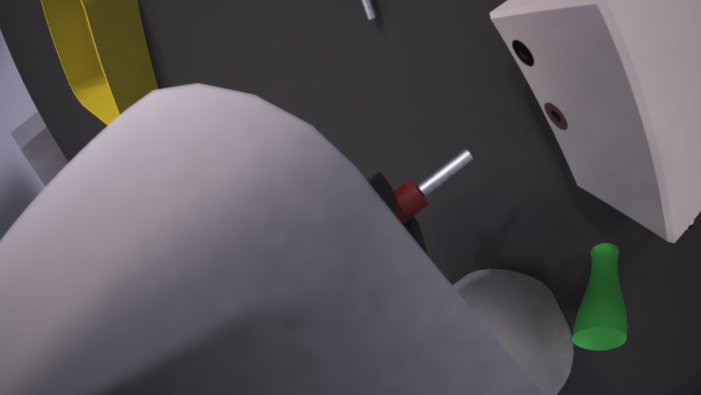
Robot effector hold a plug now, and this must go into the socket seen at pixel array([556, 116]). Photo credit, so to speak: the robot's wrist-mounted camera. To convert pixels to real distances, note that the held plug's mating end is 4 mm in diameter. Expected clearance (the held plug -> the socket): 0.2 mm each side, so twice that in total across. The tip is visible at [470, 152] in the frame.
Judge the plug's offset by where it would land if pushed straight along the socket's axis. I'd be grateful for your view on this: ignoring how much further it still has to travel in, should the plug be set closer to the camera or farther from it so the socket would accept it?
closer
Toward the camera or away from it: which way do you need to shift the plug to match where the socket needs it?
Toward
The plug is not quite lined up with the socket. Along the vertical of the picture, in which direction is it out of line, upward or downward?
Upward
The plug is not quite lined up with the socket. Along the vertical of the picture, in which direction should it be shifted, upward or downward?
Downward
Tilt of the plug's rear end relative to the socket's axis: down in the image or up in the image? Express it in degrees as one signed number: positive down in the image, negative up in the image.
0
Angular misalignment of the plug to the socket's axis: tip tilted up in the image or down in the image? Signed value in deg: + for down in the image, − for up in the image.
0
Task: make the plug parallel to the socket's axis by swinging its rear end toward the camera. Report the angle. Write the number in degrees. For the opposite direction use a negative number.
0
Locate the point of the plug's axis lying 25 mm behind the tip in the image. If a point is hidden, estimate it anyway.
[399, 206]
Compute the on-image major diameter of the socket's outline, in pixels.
15 px
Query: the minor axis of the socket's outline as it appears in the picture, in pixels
6 px
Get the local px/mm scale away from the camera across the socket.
1.4
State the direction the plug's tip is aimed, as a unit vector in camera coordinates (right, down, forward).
[0.79, -0.60, -0.06]
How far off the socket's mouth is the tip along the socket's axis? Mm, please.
26.1 mm
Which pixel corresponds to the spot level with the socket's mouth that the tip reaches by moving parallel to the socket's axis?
[537, 98]
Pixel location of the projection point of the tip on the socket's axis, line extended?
[487, 173]
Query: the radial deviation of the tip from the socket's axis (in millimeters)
7.8 mm
